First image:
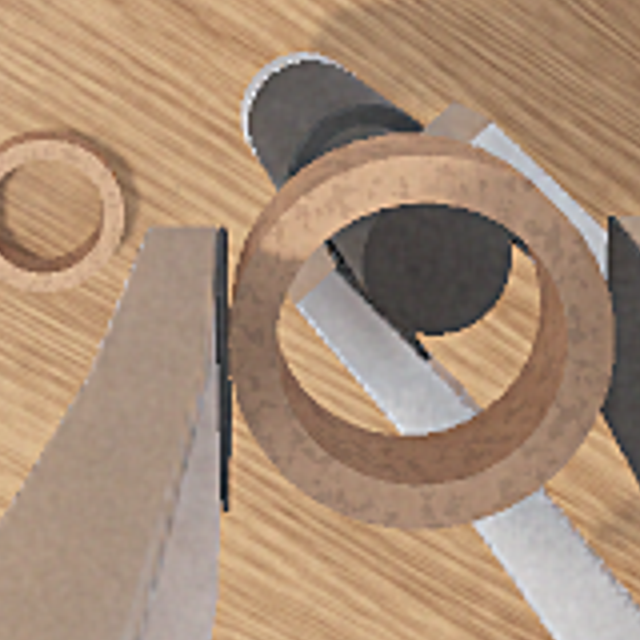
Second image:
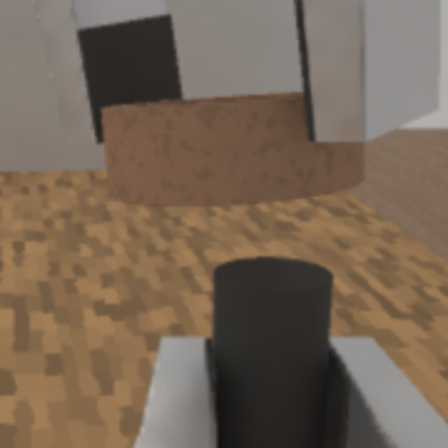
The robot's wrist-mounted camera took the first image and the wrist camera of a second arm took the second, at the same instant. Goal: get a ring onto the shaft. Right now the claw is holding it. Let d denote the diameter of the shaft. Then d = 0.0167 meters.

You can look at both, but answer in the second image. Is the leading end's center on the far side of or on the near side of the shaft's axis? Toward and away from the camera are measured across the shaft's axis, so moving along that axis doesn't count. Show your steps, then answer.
The second image: leading end at (235, 186), shaft at (272, 273)
The first image: leading end at (407, 307), shaft at (437, 261)
Let g be the gap along the axis, d the offset away from the second image's camera, and s the offset to the right in the second image
s ≈ -5.6 mm
In the second image it looks 11.8 mm out along the axis: 0.96 g + 0.29 d + 0.01 s = 11.8
In the first image it looks 1.3 mm out along the axis: 0.35 g - 0.93 d + 0.09 s = 1.3
Solving: g = 11.6 mm, d = 2.4 mm
Final answer: Far side

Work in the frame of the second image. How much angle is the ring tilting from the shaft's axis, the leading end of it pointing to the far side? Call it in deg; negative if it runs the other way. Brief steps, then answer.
If it were straight, the ring would be seen about 79° from end-on
It's seen about 83° from end-on
Its tail end leans 83 - 79 = 4° to the far side, so its leading end points to the near side
Final answer: -4

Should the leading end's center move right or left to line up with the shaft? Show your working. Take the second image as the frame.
Leading end at (235, 186), shaft at (272, 273)
Gap along the axis ≈ 11.7 mm
Pushed straight on, it lands at (233, 267)
Its miss has a component of 39.6 px left
Scale that way ≈ 7.13 px/mm
Offset = 39.6 / 7.13 = 5.6 mm
Final answer: Right

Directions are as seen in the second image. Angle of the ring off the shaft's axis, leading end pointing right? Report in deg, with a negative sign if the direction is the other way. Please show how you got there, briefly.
Leading end at (235, 186)
10 mm back along its center line: (231, 113)
If it were straight, that would be at (237, 113)
The difference has a component of 6.0 px left
At about 7.38 px/mm, that's 6.0 / 7.38 = 0.8 mm
Its tail end leans asin(0.8 / 10) = 5° that way, so its leading end points right
Final answer: 5
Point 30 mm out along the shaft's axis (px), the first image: (519, 351)
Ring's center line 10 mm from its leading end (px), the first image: (419, 338)
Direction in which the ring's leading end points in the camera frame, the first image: [-0.02, -0.12, 0.99]
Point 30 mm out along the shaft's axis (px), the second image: (281, 51)
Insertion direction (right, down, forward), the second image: [0.00, 0.96, 0.28]
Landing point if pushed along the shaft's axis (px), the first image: (384, 275)

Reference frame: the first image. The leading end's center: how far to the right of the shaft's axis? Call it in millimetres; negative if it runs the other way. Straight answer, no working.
-5.9

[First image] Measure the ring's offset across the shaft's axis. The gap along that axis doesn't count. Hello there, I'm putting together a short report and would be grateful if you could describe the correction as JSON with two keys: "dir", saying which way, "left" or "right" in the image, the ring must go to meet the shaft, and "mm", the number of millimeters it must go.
{"dir": "right", "mm": 5.9}
